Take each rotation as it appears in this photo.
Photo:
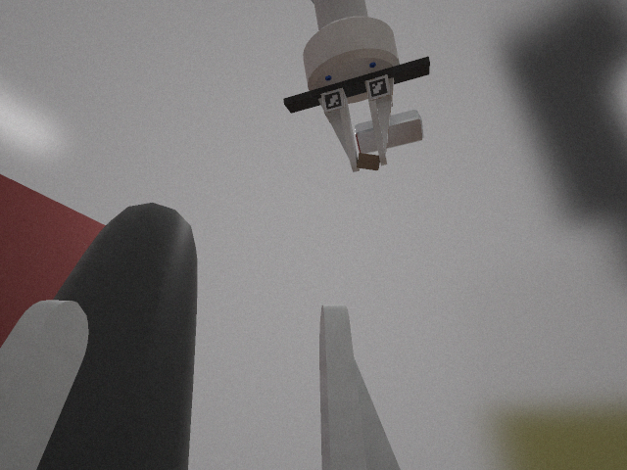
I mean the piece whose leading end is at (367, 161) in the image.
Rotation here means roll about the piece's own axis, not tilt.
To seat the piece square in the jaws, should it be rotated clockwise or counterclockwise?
Counterclockwise
